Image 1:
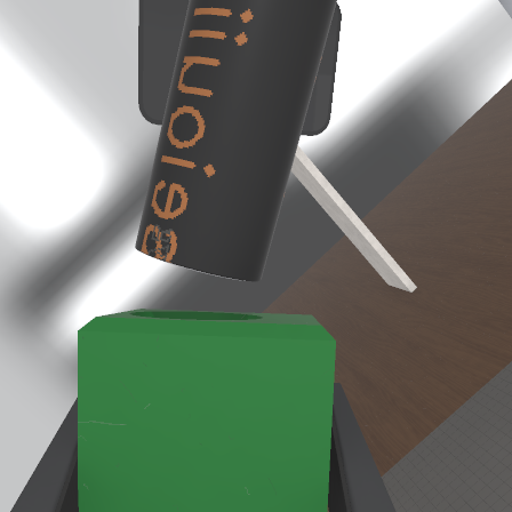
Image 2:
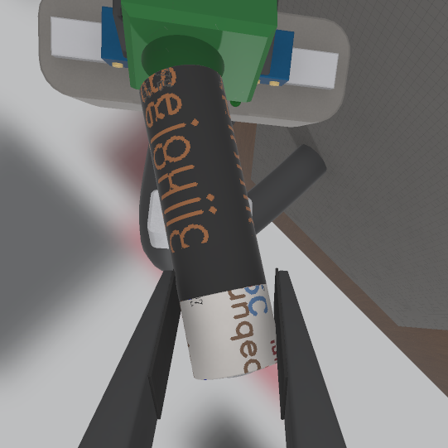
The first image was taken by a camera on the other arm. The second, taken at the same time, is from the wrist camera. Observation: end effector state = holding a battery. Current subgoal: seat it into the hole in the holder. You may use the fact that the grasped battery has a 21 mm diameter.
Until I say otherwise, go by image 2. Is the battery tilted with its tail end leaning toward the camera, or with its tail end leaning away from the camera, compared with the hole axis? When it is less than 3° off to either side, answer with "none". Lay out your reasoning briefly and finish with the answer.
If it were straight, the battery would be seen about 55° from end-on
It's seen about 61° from end-on
Its tail end leans 61 - 55 = 6° away from the camera, so its tip points toward the camera
=> away

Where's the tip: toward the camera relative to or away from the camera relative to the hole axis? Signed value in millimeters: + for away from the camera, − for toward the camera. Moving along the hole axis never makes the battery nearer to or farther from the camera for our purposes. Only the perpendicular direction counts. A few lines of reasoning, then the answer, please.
Image 2: tip at (181, 87), hole at (183, 65)
Image 1: tip at (198, 265), hole at (196, 315)
Let g be the gap along the axis, d the offset away from image 2's camera, and s the offset to the right in image 2
s ≈ -0.2 mm
In image 2 it looks 5.2 mm out along the axis: 0.79 g + 0.61 d = 5.2
In image 1 it looks 8.2 mm out along the axis: 1.0 g - 0.06 d - 0.01 s = 8.2
Solving: g = 8.1 mm, d = -1.9 mm
=> -1.9

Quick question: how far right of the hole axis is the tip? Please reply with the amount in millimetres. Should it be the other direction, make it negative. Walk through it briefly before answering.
Tip at (181, 87), hole at (183, 65)
Gap along the axis ≈ 8.1 mm
Pushed straight in, it lands at (182, 60)
Its miss has a component of 0.8 px left
Scale that way ≈ 3.95 px/mm
Offset = 0.8 / 3.95 = 0.2 mm
=> -0.2

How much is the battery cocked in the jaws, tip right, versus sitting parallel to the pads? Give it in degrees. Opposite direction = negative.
-12

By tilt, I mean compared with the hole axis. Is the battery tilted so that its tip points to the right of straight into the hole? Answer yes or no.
no

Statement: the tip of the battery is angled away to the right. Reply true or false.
false
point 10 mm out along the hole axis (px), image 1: (198, 252)
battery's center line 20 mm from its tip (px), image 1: (229, 139)
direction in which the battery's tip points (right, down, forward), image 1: [-0.26, 0.94, 0.21]
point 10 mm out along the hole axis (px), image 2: (181, 99)
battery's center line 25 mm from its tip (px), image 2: (200, 183)
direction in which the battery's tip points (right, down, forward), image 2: [-0.21, -0.97, 0.11]
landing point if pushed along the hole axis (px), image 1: (197, 314)
